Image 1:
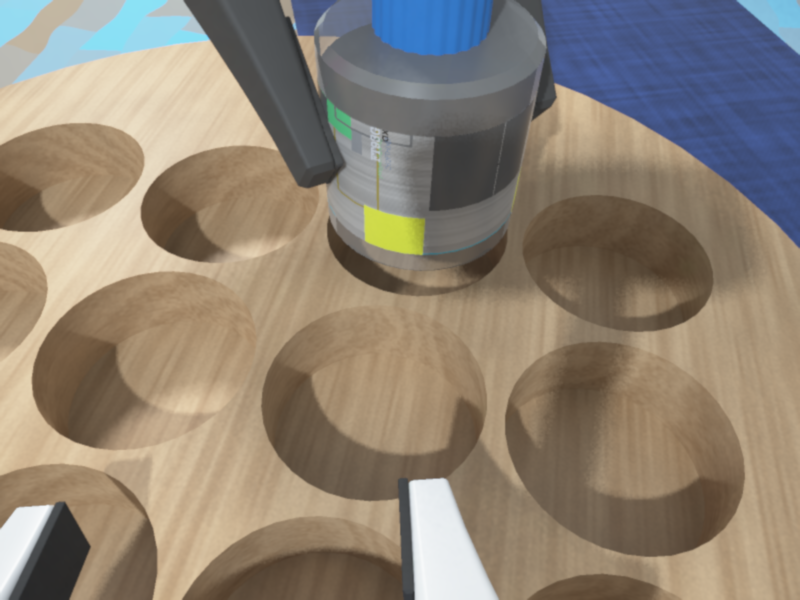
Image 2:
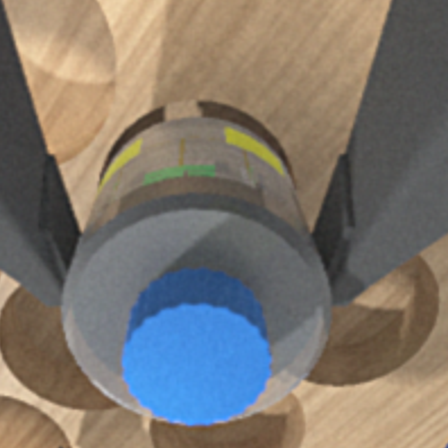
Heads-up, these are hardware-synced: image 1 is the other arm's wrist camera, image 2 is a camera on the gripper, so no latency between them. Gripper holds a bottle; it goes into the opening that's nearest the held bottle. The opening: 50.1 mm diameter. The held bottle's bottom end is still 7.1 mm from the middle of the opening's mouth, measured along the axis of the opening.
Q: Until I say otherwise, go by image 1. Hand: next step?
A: It's lined up and straight, so push it straight in.
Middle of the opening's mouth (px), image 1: (417, 227)
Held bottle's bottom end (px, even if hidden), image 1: (419, 209)
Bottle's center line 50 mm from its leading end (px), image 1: (430, 28)
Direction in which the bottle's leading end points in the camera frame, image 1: [-0.02, 0.64, 0.77]
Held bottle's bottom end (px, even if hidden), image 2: (196, 217)
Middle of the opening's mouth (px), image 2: (196, 204)
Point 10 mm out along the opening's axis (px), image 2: (196, 219)
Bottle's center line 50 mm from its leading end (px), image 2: (196, 326)
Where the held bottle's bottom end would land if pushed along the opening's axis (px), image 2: (196, 206)
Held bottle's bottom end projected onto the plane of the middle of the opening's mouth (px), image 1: (418, 228)
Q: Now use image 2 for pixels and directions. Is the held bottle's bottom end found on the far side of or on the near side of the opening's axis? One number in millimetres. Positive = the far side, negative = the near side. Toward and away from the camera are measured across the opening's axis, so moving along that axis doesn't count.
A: 0.5
